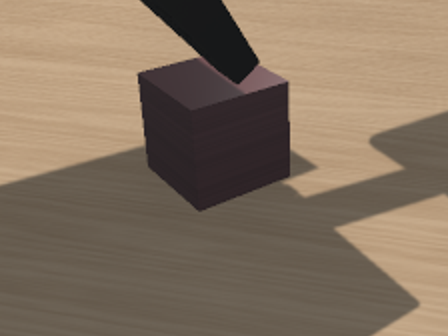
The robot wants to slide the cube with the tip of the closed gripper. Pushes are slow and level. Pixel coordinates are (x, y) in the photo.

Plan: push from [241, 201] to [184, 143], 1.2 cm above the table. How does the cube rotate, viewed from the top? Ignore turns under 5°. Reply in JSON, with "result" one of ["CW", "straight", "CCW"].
{"result": "CW"}
